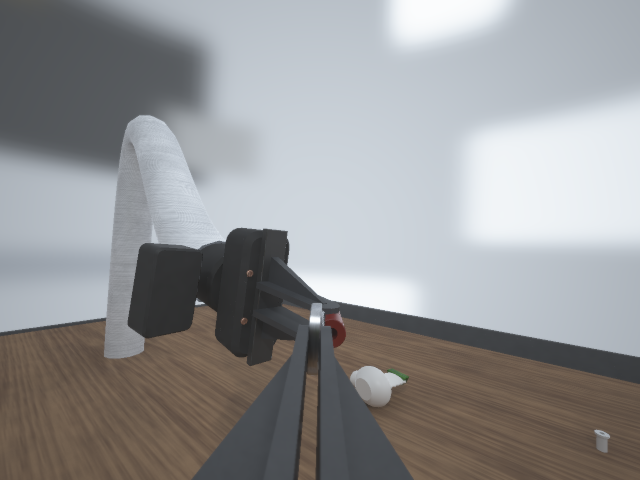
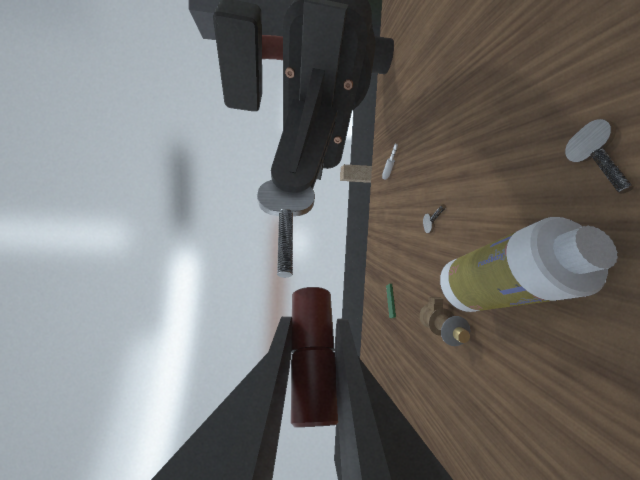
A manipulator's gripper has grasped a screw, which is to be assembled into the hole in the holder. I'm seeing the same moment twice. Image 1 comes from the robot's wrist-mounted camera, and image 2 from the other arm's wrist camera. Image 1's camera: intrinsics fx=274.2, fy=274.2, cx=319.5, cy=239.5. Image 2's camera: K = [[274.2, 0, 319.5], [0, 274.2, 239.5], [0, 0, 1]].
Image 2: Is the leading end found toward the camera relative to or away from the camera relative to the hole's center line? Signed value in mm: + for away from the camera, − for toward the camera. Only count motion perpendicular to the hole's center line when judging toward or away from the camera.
-7
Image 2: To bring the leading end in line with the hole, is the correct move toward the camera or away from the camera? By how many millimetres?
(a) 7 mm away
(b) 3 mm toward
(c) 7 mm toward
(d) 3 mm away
a
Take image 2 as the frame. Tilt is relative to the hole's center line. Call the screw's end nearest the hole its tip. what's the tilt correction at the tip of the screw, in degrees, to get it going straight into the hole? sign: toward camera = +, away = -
+3°
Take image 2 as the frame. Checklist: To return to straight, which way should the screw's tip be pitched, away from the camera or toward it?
The tip should be pitched 3° toward the camera.
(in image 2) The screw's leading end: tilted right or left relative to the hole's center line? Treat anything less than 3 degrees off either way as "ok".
ok
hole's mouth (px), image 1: (331, 333)
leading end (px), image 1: (319, 315)
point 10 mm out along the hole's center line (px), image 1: (332, 340)
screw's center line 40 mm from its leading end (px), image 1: (314, 340)
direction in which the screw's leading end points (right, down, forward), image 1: [0.05, 0.05, 1.00]
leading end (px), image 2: (285, 274)
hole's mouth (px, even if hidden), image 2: (311, 294)
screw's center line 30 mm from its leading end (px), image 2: (286, 209)
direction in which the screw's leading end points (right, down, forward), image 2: [0.05, 0.87, -0.50]
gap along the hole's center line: 5 mm
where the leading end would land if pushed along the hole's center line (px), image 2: (284, 287)
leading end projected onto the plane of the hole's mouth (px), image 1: (319, 313)
